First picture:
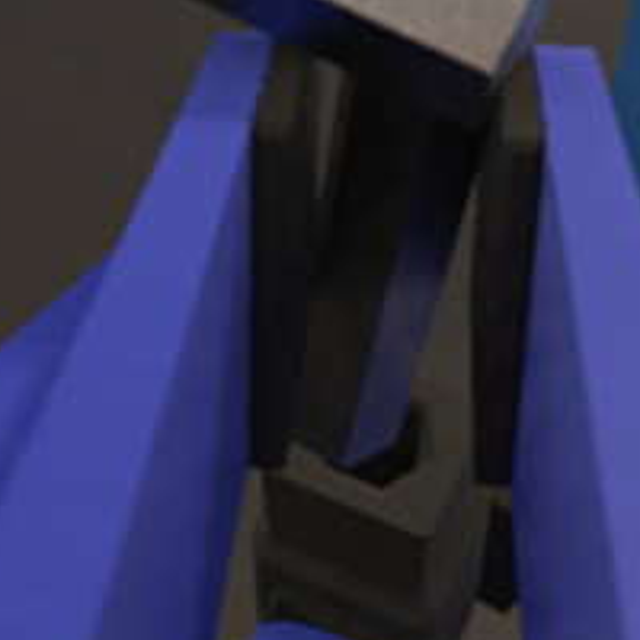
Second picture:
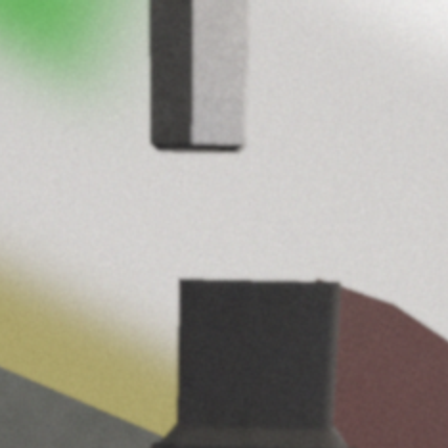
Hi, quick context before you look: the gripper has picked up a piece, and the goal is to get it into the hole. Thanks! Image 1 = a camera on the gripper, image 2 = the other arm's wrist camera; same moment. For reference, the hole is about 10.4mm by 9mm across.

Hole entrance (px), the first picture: (375, 435)
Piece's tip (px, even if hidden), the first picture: (339, 417)
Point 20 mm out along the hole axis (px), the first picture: (380, 302)
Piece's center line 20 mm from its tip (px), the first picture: (372, 280)
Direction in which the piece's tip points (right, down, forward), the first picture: [-0.07, 0.61, 0.79]
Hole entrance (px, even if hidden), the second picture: (260, 282)
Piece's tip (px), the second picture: (199, 152)
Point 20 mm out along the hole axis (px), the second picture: (268, 50)
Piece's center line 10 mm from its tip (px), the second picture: (200, 29)
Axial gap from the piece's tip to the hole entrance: 11.6 mm
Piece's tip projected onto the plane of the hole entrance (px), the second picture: (196, 281)
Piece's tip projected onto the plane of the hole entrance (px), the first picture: (339, 488)
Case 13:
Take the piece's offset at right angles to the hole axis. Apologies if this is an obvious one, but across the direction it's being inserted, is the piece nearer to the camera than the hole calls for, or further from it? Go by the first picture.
nearer
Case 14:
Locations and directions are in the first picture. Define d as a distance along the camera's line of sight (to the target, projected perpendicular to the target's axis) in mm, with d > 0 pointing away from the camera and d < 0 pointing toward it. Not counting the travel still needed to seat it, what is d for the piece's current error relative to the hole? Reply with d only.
-5.5
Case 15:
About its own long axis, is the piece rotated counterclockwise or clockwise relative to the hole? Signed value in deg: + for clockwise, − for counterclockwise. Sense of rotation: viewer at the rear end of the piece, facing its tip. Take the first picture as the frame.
2.5
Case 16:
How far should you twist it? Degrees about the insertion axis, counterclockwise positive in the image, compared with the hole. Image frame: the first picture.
+2.5
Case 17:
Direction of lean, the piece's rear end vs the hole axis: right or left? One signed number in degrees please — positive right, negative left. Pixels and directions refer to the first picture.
6.5
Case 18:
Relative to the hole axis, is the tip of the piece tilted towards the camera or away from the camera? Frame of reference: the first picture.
Away
